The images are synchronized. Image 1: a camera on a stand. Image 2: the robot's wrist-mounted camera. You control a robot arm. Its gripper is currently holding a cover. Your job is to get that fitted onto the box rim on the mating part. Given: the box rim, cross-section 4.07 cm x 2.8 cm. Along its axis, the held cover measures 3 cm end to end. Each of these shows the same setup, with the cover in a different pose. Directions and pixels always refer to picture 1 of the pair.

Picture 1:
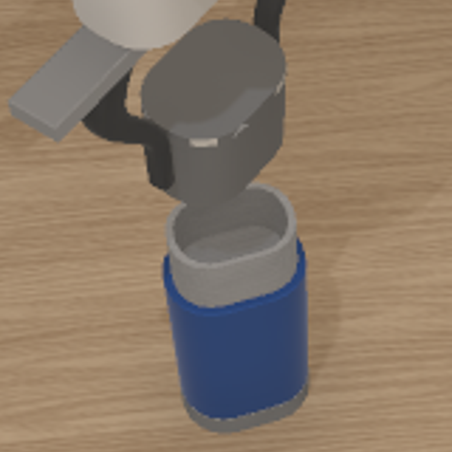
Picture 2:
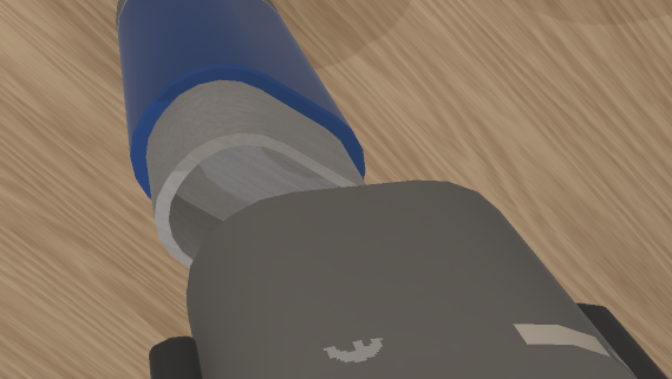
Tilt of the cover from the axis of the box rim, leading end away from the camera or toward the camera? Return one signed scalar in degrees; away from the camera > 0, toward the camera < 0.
0
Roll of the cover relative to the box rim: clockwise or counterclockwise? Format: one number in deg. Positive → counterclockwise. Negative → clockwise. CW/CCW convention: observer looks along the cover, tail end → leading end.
37
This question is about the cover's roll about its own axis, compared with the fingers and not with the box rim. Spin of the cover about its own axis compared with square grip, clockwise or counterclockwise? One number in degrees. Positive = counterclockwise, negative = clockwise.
0
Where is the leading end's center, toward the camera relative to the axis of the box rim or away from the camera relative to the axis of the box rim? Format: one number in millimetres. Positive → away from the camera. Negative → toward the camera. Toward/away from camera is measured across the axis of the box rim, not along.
9.1
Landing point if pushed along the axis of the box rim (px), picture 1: (220, 201)

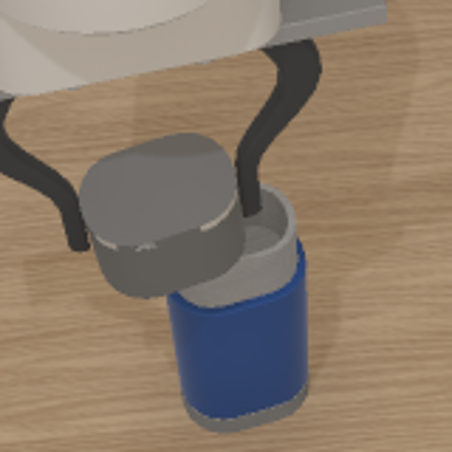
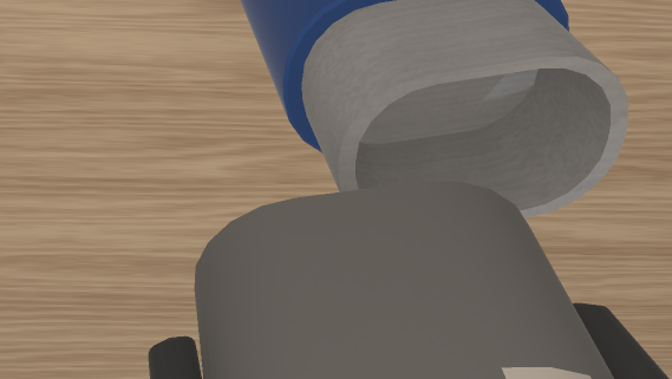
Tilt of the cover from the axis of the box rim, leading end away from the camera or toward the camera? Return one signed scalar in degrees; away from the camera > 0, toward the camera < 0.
4
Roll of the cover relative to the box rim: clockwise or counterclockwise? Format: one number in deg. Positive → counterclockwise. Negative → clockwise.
1
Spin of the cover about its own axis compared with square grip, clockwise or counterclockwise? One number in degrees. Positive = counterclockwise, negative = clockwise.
6
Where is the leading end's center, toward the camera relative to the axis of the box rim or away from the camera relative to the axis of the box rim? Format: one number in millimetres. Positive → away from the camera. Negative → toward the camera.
-12.8
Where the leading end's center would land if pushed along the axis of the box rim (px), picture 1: (174, 265)

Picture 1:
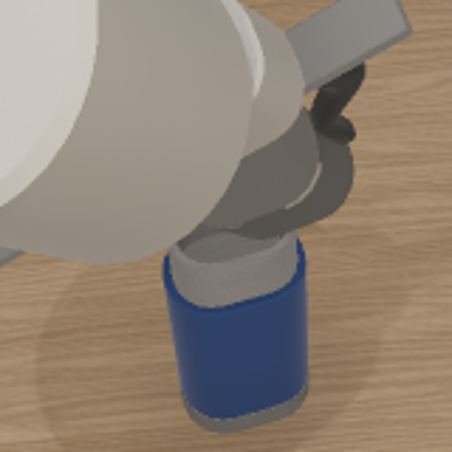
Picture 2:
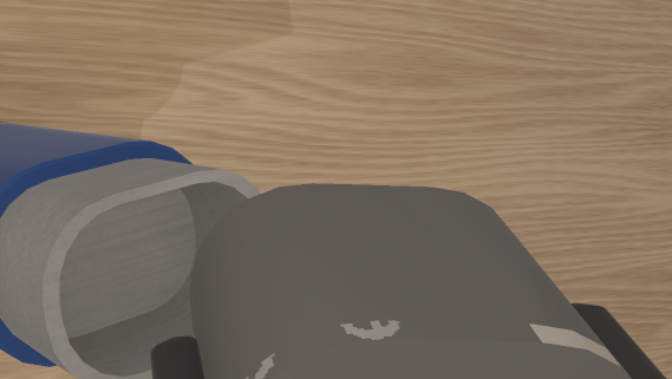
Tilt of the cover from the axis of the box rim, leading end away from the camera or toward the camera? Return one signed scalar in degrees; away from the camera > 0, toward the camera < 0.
27
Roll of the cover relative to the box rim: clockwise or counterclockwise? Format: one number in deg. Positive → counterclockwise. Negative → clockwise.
-7
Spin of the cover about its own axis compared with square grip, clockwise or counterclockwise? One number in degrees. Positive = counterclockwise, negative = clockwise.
-7
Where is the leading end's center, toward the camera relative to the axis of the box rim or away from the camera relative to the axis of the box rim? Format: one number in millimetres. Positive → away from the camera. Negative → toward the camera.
1.9
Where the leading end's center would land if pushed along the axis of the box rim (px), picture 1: (285, 216)

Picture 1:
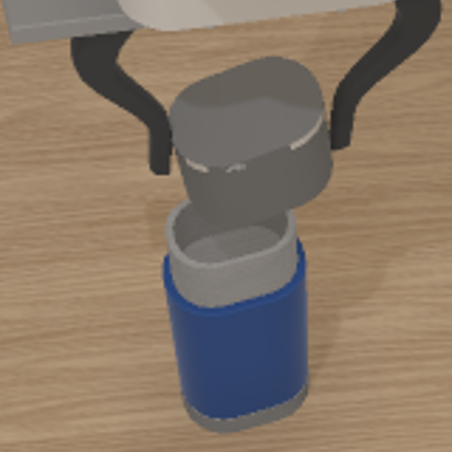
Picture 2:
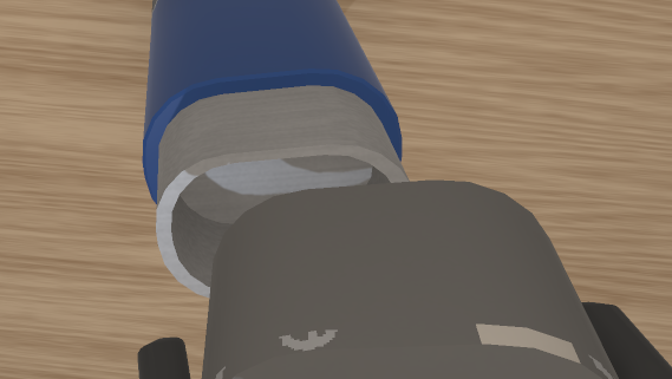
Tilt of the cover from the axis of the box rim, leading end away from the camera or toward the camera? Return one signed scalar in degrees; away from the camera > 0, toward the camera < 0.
2
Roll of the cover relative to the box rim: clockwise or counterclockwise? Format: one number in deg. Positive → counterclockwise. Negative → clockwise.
3
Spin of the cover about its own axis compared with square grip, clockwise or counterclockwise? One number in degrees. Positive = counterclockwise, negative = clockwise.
7
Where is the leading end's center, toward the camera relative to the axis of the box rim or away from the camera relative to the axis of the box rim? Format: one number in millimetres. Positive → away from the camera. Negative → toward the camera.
4.4
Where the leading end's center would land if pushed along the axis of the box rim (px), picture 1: (261, 211)
